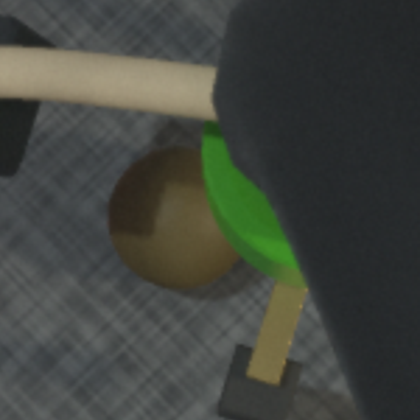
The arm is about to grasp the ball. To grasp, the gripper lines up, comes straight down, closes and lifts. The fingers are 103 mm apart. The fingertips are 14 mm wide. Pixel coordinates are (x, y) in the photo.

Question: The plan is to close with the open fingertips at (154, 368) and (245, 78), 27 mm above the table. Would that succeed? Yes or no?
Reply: Yes
